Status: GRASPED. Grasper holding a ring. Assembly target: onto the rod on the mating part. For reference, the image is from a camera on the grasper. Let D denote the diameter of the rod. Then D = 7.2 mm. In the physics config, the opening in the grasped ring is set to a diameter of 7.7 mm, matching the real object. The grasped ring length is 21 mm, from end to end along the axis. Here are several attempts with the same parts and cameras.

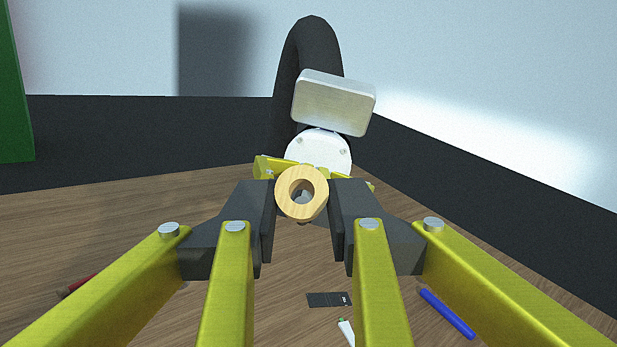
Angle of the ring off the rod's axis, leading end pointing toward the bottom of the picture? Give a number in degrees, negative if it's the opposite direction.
0.0
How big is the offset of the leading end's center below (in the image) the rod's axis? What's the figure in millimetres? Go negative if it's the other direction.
0.0
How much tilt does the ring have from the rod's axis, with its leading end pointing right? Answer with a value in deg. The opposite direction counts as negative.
0.0
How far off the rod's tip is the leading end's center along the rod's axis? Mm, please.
Unclear from nearly end-on: probably 11 to 25 mm. A side view would help.

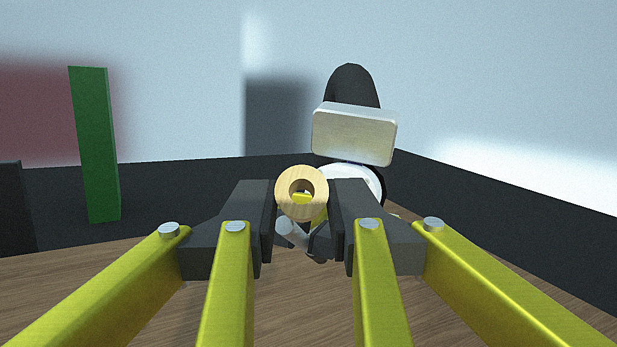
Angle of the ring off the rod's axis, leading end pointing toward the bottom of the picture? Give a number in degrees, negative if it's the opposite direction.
-9.6
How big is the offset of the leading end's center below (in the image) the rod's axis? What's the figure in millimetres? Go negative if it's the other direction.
-8.3
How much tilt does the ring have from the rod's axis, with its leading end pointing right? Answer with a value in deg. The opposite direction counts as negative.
-10.8
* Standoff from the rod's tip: 2.8 mm

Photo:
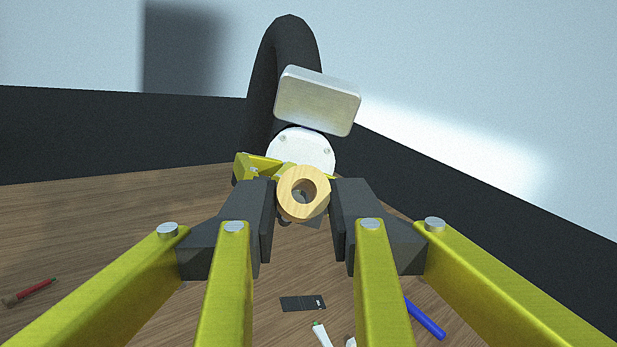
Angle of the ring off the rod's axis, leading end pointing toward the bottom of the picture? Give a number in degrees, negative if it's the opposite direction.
0.0
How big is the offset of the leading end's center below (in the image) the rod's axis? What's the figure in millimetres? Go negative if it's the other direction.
0.0
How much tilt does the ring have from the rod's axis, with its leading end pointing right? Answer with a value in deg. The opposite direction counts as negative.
0.1
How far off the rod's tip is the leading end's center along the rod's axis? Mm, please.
Unclear from nearly end-on: probably 3 to 16 mm. A side view would help.

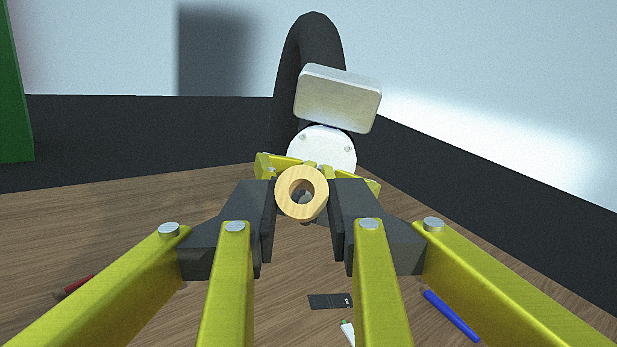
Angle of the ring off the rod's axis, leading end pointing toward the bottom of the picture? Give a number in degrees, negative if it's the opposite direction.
0.0
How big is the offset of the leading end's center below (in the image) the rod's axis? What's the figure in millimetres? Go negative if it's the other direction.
-0.5
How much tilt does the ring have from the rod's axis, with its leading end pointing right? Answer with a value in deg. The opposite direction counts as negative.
0.0
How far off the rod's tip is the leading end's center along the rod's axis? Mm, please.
Unclear from nearly end-on: probably 2 to 15 mm. A side view would help.

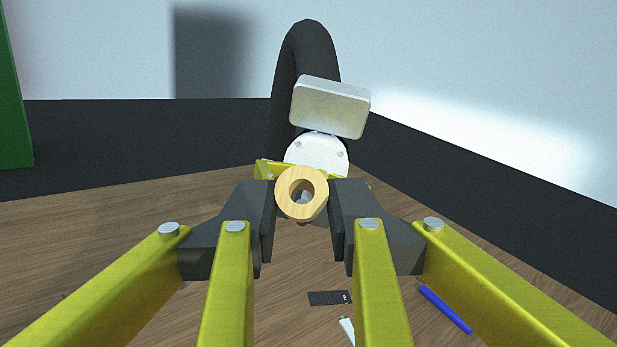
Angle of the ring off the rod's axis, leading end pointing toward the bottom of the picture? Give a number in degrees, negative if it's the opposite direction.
0.0
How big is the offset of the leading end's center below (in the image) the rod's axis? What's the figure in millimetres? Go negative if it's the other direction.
0.0
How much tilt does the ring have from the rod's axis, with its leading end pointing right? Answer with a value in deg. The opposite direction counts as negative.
0.0
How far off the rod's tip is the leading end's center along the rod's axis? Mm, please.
Unclear from nearly end-on: probably 20 to 35 mm. A side view would help.

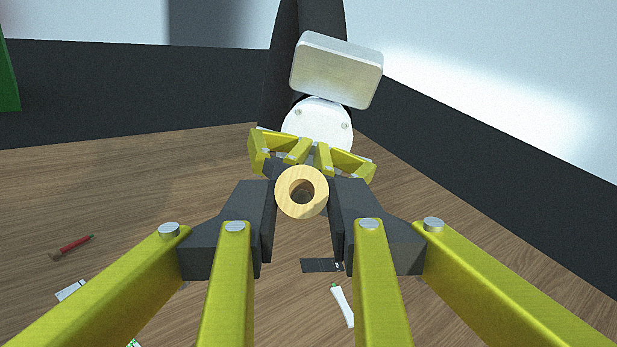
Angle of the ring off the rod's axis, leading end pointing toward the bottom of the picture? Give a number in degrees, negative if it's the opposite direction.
7.6
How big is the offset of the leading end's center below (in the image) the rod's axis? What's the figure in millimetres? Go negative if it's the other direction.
0.1
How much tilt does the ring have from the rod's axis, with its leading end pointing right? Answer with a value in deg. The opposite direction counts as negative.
1.1
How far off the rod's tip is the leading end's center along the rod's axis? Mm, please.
Unclear from nearly end-on: probably 0 to 12 mm. A side view would help.

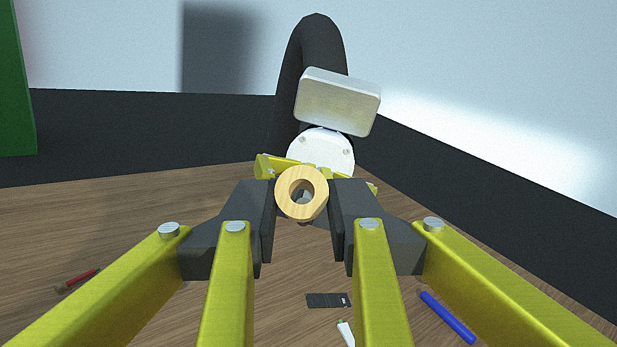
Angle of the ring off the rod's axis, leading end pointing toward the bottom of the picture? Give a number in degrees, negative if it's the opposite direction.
0.0
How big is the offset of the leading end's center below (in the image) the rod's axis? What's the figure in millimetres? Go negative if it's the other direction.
-1.2
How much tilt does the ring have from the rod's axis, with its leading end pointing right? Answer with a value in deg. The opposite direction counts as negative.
0.0
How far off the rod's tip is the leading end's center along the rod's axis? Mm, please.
Unclear from nearly end-on: probably 7 to 21 mm. A side view would help.

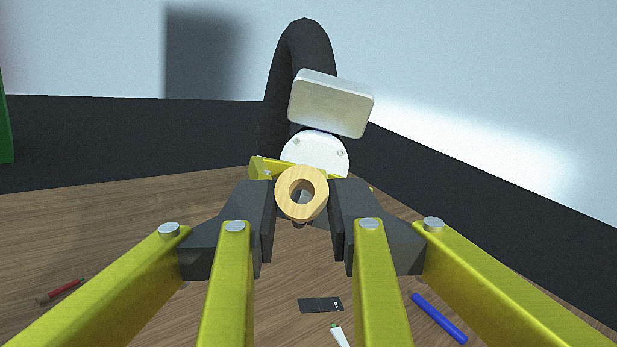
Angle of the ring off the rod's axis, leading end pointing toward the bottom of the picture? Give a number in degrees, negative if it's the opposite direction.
-0.8
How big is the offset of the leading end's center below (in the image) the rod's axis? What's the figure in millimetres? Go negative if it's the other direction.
-0.7
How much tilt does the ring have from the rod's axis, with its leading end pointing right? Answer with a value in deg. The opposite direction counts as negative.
2.2
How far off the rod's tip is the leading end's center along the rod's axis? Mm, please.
Unclear from nearly end-on: probably 5 to 19 mm. A side view would help.
